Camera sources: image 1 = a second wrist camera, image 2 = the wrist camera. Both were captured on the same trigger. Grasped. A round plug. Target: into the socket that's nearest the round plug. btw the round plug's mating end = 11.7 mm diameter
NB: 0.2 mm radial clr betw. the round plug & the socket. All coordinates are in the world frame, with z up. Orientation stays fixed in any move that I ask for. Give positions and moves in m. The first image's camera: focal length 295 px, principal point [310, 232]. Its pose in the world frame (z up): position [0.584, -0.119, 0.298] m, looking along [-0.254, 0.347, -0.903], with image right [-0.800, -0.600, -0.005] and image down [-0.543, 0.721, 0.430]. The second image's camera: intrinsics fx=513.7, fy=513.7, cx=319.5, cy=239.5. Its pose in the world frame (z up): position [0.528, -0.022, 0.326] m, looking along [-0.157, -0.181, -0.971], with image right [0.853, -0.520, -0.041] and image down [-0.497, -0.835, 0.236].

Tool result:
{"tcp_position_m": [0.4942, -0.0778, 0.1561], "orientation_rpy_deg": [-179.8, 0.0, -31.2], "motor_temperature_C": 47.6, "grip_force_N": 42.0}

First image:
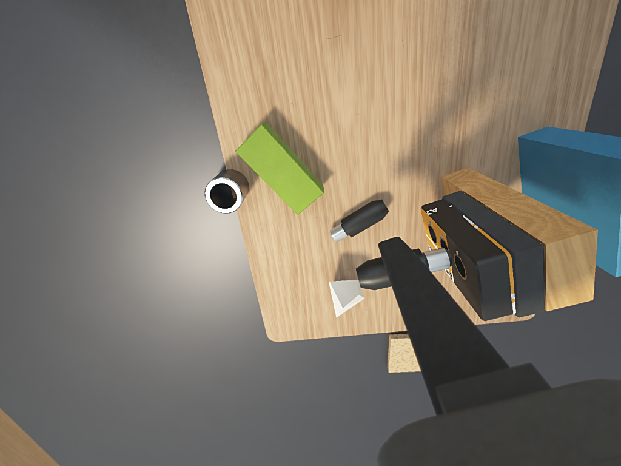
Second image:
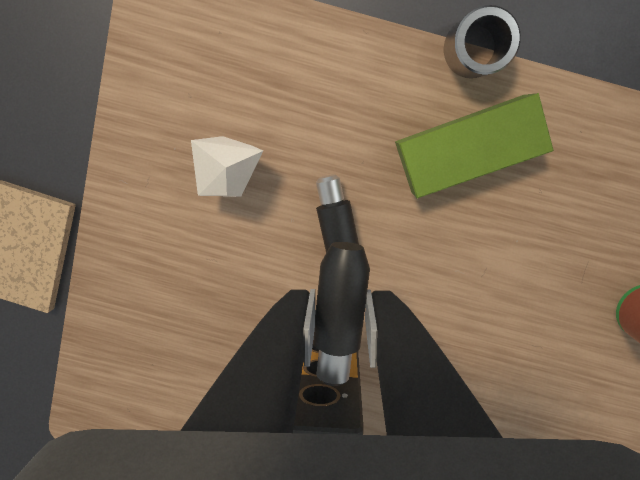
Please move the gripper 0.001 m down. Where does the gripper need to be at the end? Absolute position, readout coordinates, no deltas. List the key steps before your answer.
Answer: Now at [0.4942, -0.0778, 0.1561]
Move by [0.0000, 0.0000, -0.0010]
x: 0.4942 + 0.0000 = 0.4942
y: -0.0778 + 0.0000 = -0.0778
z: 0.1561 - 0.0010 = 0.1551
Answer: [0.4942, -0.0778, 0.1551]

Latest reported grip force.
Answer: 42.0 N
